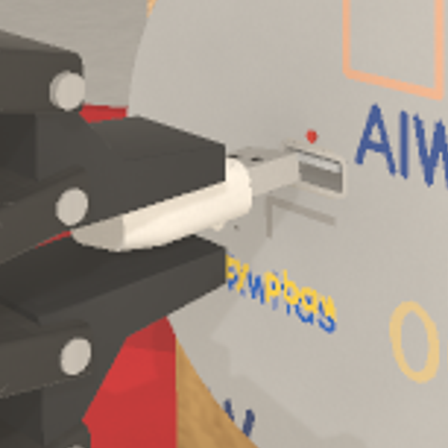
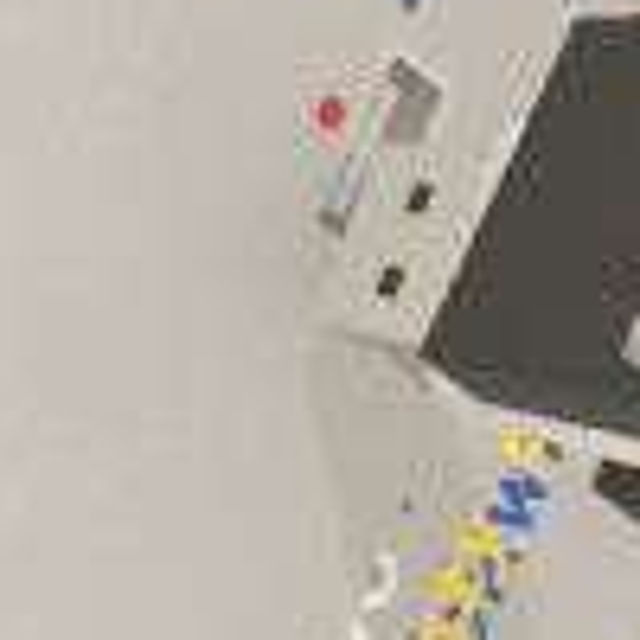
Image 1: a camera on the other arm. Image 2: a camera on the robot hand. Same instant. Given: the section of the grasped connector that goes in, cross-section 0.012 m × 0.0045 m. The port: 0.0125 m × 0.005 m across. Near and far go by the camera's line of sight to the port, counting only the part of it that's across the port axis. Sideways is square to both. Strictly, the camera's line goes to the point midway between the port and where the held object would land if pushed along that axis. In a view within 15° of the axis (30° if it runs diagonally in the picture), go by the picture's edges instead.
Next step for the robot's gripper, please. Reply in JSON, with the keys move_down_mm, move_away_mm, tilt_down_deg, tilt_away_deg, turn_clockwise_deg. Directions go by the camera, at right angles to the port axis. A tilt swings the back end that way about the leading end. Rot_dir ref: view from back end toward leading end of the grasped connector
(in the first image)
{"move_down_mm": 2.8, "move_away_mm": -5.5, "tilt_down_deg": 0, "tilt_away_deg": -2, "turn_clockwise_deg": 9}
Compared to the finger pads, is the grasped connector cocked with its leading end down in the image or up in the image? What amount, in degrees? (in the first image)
up, 0.7°
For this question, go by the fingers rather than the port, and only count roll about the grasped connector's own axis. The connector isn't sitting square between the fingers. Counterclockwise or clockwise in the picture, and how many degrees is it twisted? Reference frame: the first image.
Counterclockwise, 8.8°
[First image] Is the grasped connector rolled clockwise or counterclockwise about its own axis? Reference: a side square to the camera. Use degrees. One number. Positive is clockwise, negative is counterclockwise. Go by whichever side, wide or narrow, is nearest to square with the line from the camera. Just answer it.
+16.6
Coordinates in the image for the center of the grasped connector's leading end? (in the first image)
(274, 163)
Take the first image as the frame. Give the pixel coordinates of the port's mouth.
(312, 168)
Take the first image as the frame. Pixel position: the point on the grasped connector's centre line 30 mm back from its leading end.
(122, 214)
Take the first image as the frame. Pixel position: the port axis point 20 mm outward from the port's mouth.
(220, 202)
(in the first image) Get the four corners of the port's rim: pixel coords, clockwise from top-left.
(284, 144), (342, 162), (342, 193), (284, 175)
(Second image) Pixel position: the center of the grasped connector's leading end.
(367, 241)
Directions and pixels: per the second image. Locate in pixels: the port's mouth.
(381, 155)
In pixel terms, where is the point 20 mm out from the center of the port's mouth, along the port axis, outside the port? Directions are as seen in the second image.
(620, 174)
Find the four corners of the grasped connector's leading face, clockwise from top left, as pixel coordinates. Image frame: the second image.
(374, 139), (422, 166), (359, 344), (309, 320)
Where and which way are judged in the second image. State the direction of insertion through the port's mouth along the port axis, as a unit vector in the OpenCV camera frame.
[-0.59, 0.02, 0.81]
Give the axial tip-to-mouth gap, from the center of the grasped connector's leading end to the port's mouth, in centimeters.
0.25 cm
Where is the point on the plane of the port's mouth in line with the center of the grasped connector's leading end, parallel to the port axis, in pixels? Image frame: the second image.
(340, 238)
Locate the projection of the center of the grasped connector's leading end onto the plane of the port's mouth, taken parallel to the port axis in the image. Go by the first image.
(285, 159)
